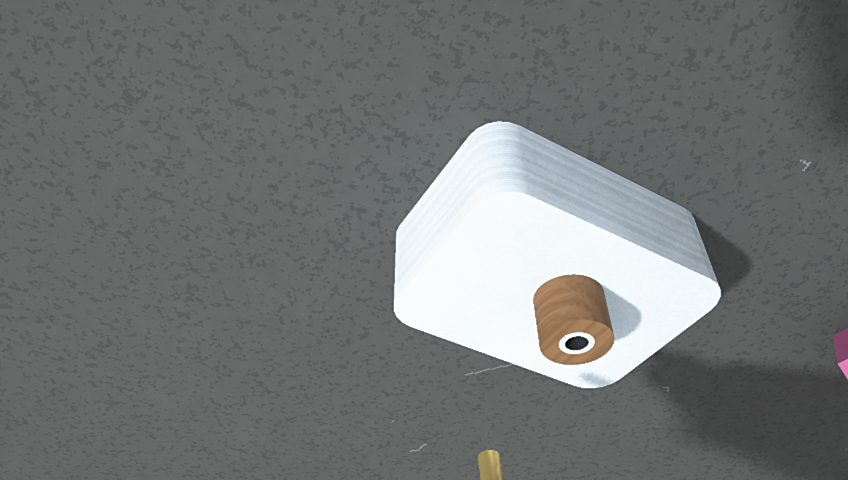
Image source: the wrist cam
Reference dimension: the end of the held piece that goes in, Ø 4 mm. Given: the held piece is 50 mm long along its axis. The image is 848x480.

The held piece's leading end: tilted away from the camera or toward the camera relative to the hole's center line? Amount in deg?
Away, 7°

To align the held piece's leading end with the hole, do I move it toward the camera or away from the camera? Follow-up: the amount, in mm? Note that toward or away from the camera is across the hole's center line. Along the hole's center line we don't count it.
Toward, 2.4 mm

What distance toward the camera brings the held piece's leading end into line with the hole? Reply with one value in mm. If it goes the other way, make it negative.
2.4

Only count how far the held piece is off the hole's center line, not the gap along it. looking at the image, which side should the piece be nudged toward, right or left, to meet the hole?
right

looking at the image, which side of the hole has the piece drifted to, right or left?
left
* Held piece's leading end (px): (488, 453)
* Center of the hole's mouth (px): (576, 343)
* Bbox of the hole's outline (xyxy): [564, 335, 588, 350]
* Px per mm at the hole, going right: 5.2
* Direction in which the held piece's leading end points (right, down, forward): [-0.05, -0.61, 0.79]
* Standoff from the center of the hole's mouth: 20.8 mm
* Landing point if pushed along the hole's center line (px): (481, 360)
